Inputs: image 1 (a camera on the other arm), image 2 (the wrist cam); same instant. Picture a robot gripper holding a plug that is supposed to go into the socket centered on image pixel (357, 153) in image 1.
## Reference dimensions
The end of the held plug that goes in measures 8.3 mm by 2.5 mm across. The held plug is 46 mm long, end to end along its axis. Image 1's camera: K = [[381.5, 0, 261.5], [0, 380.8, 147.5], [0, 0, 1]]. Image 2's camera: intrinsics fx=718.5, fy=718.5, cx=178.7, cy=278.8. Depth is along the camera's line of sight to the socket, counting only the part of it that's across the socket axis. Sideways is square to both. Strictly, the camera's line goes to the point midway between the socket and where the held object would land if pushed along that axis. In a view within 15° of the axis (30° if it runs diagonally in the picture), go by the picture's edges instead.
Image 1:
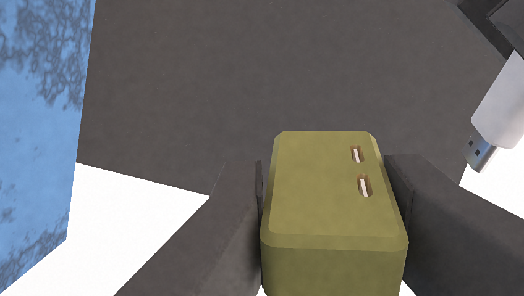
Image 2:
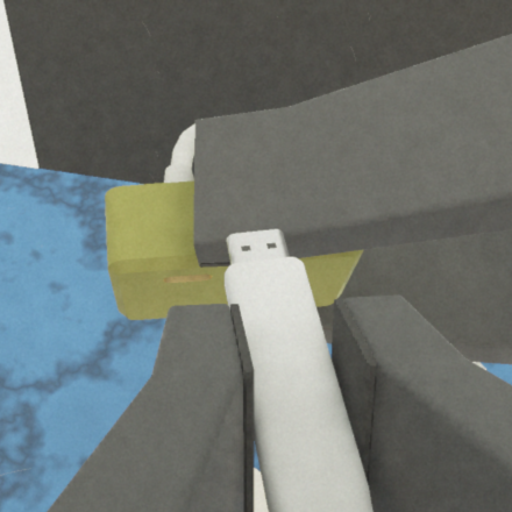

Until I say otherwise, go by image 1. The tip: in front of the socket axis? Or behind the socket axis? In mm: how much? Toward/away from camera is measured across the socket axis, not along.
In front, 2.7 mm

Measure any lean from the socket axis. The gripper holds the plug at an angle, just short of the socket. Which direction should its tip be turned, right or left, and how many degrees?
Right, 17 degrees

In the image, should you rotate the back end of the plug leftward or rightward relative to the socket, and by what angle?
Leftward, 17°
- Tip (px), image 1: (471, 162)
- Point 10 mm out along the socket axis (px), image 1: (360, 115)
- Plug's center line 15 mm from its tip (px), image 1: (514, 98)
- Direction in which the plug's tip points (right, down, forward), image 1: [-0.25, 0.81, 0.53]
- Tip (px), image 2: (254, 236)
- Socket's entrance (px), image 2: (187, 278)
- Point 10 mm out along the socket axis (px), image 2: (192, 332)
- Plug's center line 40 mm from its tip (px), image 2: (317, 498)
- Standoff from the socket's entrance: 3.5 mm
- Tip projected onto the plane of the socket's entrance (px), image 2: (251, 215)
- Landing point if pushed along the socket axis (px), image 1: (467, 176)
